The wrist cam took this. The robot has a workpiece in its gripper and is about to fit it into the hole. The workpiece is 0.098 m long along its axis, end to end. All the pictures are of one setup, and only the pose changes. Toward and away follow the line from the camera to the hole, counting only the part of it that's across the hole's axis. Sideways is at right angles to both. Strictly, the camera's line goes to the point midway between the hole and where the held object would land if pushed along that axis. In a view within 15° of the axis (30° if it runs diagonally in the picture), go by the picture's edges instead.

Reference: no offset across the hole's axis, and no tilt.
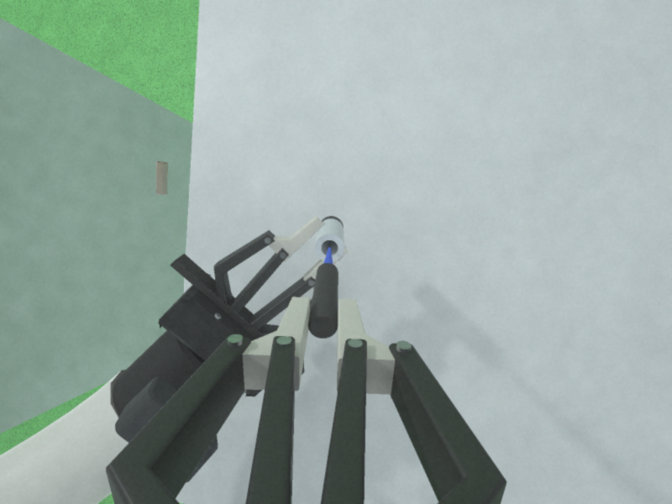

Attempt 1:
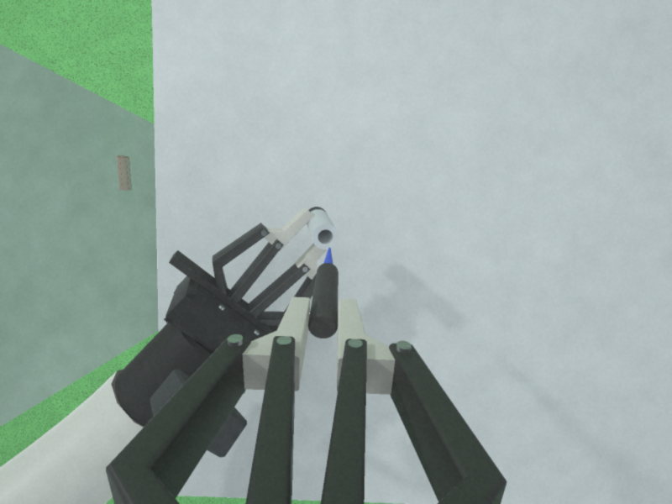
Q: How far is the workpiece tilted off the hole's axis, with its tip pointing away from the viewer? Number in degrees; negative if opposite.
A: 7

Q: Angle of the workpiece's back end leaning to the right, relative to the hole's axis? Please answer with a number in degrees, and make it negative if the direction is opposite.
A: -9

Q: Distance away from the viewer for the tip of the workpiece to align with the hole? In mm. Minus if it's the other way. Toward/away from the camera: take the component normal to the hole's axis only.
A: 1.8

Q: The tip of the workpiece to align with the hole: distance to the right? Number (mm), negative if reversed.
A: 0.7

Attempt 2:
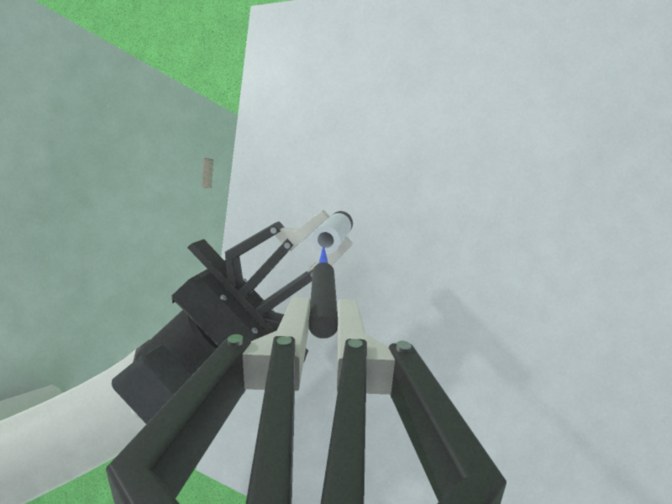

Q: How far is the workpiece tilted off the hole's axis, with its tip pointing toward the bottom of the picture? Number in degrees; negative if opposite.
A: -1

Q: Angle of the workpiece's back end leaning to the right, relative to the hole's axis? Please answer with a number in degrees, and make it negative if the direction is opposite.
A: 14

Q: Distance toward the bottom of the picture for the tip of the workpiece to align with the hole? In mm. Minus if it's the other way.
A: -3.8

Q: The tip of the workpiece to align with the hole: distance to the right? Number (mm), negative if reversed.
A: 0.2

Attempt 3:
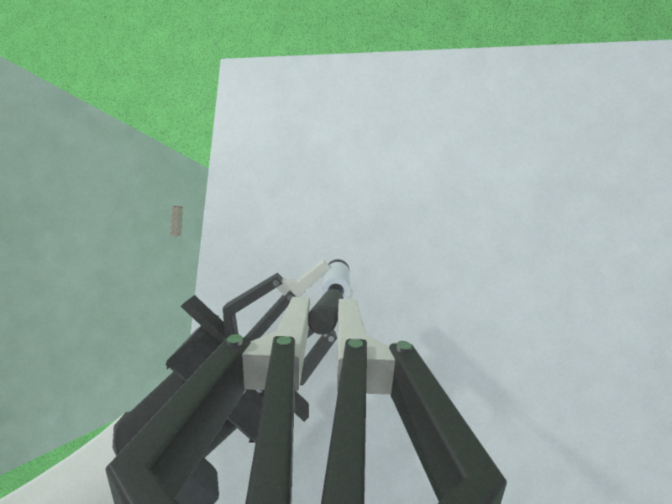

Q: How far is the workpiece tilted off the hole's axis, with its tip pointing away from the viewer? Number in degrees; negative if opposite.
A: 12

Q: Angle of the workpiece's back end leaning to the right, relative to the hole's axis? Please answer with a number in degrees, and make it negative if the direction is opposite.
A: -3

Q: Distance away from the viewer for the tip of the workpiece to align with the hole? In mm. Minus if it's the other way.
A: 0.8

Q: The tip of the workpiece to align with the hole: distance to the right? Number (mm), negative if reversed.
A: -1.4

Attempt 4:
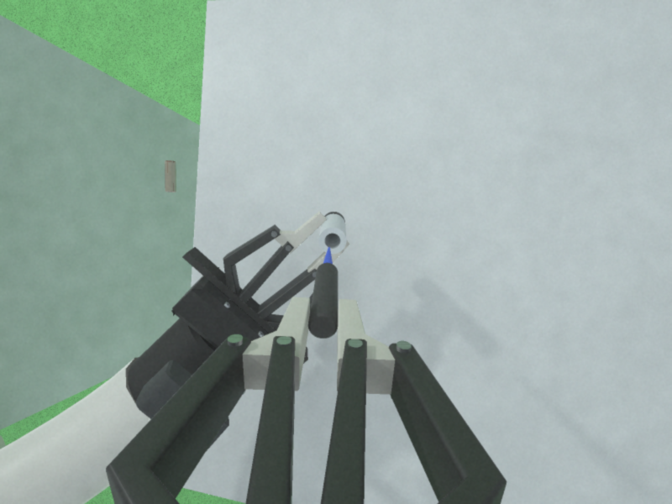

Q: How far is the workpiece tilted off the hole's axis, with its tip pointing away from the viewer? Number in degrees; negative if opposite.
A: 0

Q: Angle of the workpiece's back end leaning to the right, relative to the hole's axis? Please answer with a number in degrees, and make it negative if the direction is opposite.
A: 0

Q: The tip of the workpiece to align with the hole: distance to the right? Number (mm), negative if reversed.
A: 1.9

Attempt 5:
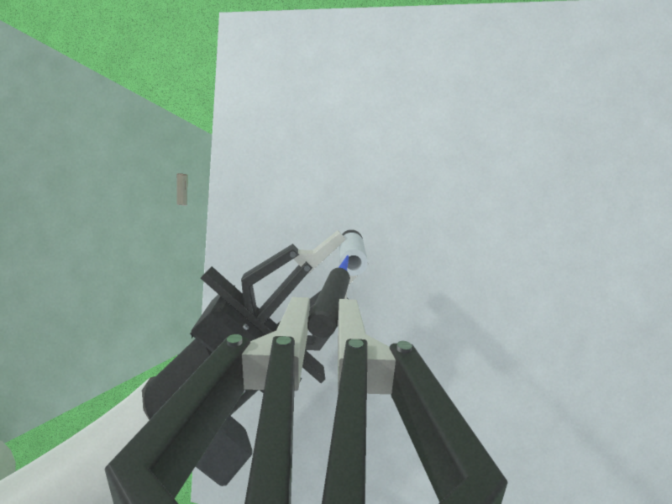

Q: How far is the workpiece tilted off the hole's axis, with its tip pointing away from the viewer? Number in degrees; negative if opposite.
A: 4

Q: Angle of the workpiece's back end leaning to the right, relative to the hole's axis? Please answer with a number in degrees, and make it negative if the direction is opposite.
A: -7

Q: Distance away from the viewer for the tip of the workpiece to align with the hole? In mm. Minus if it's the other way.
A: 8.6

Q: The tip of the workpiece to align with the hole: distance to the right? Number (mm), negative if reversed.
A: 3.6

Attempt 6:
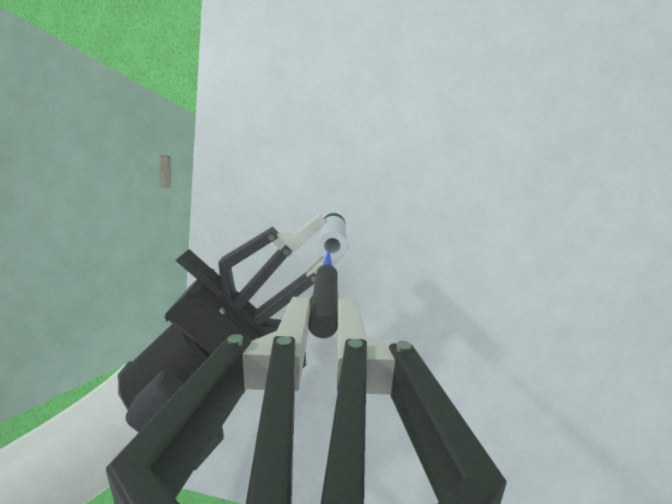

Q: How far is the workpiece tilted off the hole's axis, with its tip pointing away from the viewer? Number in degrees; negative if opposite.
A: 3

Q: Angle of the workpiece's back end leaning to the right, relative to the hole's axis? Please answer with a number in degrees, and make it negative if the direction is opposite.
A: 0

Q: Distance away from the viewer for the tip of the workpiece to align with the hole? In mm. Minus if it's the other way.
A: -2.0

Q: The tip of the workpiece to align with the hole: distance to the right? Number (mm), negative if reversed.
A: 2.2

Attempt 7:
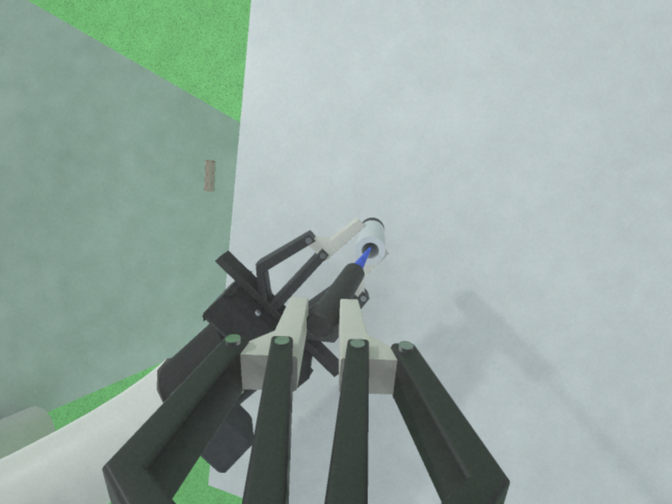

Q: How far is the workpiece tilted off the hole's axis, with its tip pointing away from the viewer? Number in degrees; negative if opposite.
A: -1

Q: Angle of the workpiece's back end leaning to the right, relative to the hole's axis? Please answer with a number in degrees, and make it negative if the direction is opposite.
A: -10

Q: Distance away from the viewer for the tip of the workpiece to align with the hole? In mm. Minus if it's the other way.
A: 1.9

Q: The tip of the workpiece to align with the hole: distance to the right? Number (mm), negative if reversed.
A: 0.2
